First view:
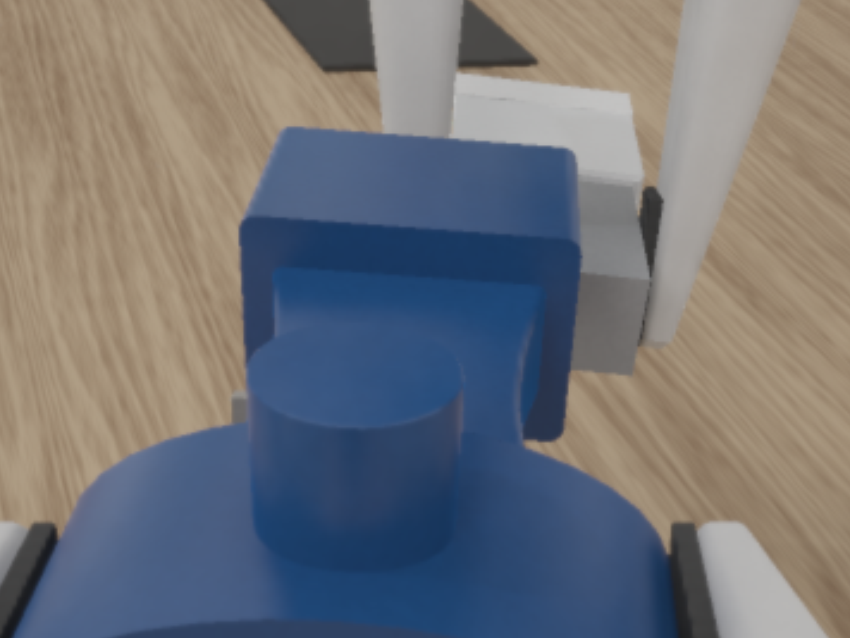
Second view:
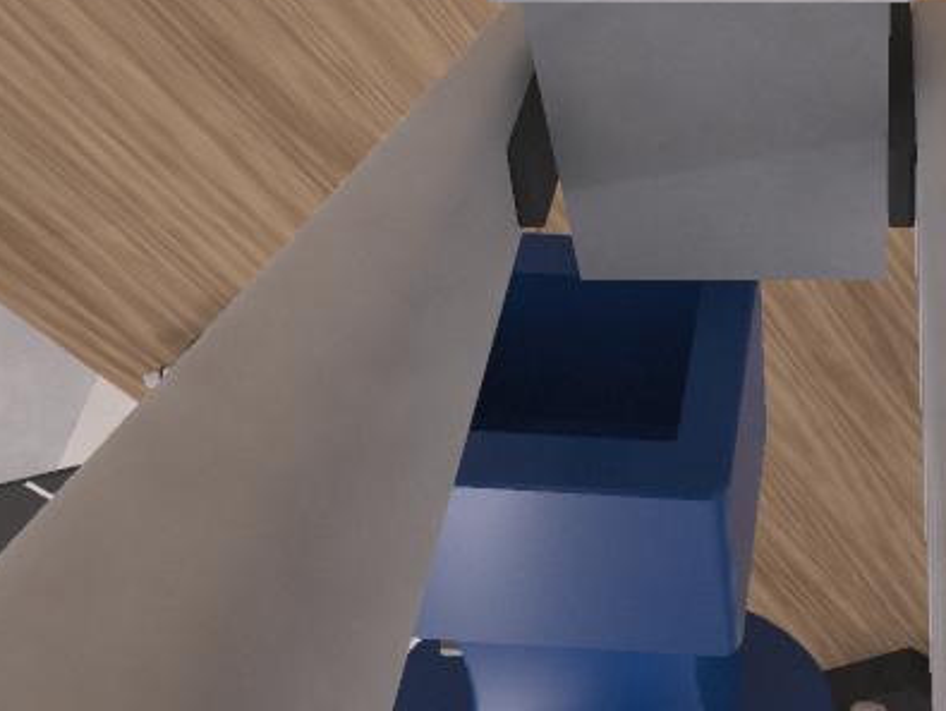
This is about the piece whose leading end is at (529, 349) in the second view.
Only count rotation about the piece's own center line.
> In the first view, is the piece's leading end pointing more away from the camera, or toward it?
Away
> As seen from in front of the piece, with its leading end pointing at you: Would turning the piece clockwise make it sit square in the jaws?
Yes
